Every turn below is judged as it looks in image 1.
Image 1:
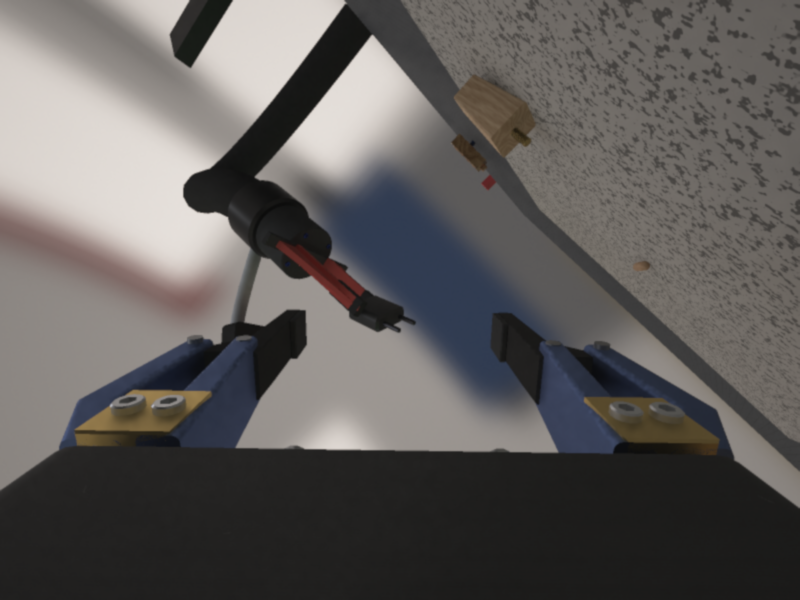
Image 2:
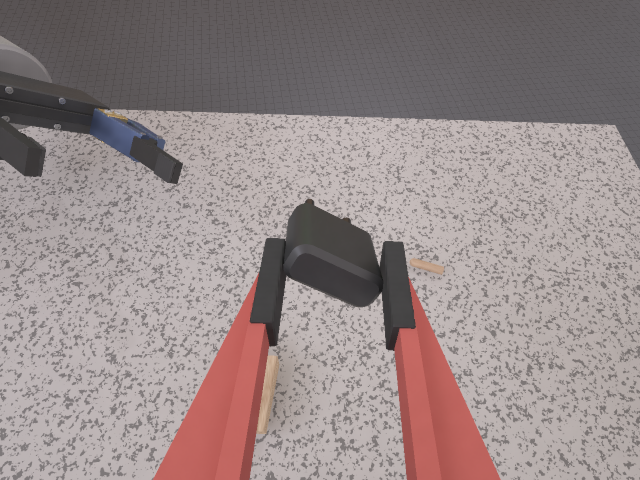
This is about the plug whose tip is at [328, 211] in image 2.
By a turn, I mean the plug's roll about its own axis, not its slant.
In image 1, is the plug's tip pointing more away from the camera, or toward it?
toward
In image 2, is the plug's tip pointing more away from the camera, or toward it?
away
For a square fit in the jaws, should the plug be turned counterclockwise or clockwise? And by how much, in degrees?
clockwise, 29°
